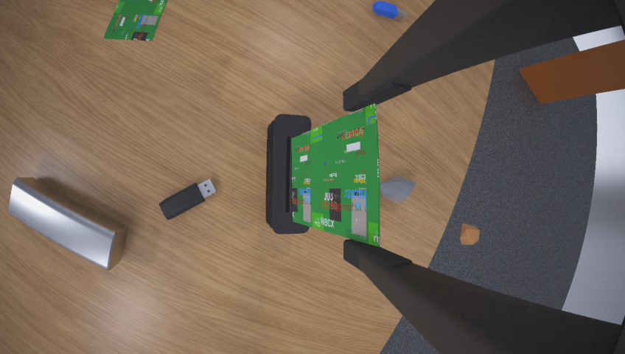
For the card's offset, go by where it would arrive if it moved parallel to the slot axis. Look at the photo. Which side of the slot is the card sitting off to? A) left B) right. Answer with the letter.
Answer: A
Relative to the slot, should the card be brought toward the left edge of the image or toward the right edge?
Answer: It should be brought toward the right edge.
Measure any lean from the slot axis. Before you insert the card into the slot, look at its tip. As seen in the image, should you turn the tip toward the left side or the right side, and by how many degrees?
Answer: The right side, 7.9 degrees
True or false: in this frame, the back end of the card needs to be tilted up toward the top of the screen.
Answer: False
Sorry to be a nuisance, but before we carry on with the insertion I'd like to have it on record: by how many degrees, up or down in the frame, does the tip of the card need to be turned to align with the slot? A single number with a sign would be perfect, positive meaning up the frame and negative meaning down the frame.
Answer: +2.2°
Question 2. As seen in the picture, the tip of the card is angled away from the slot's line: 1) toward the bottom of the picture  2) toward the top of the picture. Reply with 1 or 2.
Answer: 1
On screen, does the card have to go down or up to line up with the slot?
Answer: Up
